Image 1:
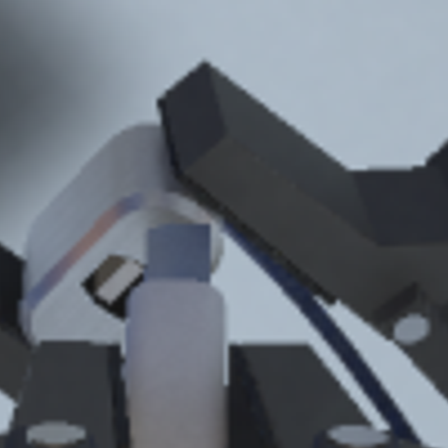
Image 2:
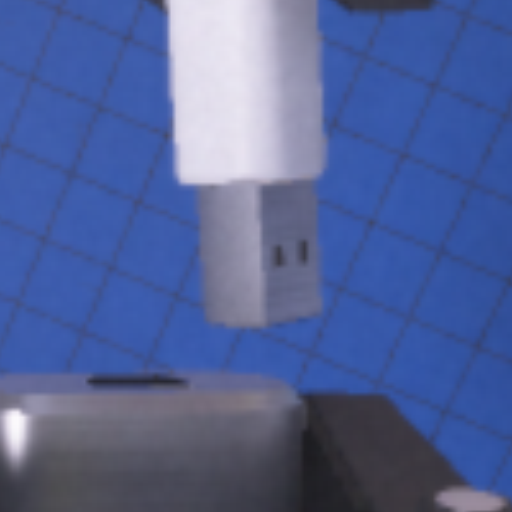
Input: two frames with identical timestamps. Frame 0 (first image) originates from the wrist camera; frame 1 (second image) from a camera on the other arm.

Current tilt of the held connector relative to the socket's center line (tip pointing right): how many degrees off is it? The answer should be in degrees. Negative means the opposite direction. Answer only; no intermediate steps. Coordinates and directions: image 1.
2.6

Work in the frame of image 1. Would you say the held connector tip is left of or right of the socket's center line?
Right

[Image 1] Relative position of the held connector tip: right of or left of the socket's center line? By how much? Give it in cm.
Right, 0.68 cm

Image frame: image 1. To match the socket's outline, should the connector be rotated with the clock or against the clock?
with

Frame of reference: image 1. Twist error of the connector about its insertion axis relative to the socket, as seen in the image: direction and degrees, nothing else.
counterclockwise 37.6°

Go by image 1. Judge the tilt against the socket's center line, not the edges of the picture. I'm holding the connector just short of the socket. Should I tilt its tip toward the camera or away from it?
Away from the camera.

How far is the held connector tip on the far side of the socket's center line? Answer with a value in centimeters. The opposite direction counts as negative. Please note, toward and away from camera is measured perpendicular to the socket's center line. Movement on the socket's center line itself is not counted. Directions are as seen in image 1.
-0.82

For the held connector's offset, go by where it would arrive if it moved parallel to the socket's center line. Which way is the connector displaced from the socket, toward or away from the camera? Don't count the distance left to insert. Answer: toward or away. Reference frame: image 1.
toward
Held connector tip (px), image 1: [177, 249]
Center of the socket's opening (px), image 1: [120, 285]
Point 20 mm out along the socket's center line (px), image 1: [120, 389]
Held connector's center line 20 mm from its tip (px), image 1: [174, 364]
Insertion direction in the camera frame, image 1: [0.00, -0.56, 0.83]
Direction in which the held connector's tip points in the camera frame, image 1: [0.04, -0.61, 0.79]
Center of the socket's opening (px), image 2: [134, 381]
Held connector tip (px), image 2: [258, 321]
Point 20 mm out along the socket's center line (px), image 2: [137, 142]
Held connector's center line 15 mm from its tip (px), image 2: [249, 143]
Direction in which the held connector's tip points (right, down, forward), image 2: [0.06, 0.99, 0.09]
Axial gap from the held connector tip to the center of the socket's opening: 0.50 cm
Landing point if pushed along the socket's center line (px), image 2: [258, 379]
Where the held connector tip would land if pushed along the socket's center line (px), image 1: [175, 226]

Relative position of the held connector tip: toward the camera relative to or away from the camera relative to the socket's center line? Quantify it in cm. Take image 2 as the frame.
Away, 0.28 cm

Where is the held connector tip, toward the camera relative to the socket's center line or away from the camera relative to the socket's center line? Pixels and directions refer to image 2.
Away

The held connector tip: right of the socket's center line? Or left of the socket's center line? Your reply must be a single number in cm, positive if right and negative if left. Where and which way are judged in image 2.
1.03
